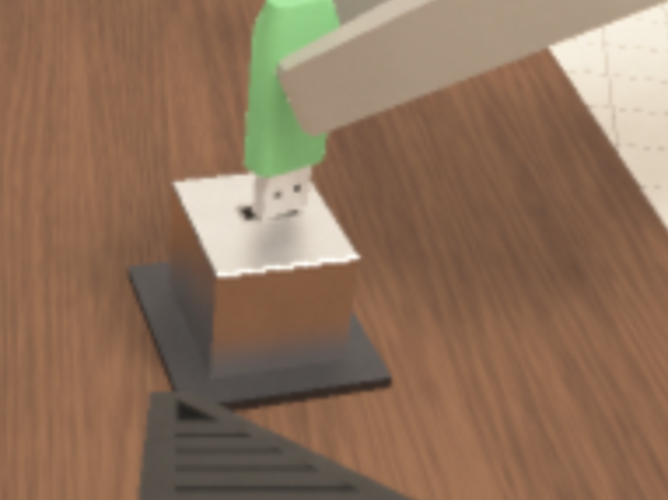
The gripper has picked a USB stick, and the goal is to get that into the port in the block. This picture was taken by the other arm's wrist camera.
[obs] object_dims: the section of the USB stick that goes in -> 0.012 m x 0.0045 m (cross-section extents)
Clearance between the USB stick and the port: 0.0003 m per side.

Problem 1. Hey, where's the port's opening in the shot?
(269, 211)
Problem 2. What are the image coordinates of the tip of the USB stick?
(279, 209)
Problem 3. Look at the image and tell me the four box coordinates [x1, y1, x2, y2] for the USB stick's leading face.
[251, 197, 307, 221]
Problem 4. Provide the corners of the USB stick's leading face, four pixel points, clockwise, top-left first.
(251, 211), (295, 197), (307, 206), (263, 221)
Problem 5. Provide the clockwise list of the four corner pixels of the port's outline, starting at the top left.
(238, 208), (292, 201), (299, 213), (245, 220)
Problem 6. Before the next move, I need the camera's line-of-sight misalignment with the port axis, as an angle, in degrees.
57
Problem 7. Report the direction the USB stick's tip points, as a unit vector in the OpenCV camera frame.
[-0.03, 0.77, 0.64]
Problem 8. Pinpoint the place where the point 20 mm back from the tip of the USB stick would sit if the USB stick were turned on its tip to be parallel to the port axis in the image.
(287, 128)
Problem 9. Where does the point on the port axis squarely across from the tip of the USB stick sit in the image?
(270, 199)
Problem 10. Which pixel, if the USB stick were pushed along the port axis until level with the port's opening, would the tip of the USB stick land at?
(278, 220)
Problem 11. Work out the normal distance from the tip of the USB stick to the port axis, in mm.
4.4
